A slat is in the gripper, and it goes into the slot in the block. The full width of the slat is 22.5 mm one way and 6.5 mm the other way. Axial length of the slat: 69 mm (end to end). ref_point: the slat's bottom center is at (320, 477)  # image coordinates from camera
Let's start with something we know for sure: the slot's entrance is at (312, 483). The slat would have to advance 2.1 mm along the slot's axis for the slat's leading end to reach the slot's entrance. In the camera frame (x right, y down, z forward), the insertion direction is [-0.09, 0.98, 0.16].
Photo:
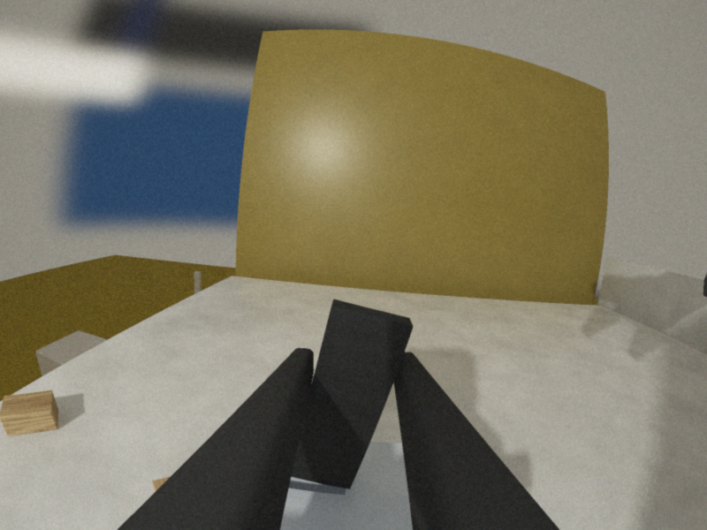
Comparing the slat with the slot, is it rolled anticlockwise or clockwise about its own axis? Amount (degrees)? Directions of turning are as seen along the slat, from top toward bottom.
1° anticlockwise

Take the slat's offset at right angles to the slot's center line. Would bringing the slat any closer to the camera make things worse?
No

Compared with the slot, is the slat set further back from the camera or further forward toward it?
Further back

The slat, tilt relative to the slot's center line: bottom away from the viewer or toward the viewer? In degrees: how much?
2° away

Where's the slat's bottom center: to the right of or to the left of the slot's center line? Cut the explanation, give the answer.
right

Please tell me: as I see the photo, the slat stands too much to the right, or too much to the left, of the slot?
Too much to the right

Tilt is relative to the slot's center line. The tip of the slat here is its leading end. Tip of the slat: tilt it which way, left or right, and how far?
10° to the right

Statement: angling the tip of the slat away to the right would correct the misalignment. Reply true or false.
true

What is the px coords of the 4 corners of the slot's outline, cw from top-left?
(282, 471), (346, 479), (345, 494), (278, 486)

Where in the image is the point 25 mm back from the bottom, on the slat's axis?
(335, 431)

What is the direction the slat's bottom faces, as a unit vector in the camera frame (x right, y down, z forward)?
[-0.25, 0.95, 0.18]

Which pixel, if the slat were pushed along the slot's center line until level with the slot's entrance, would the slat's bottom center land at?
(320, 481)

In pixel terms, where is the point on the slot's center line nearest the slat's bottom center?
(312, 480)
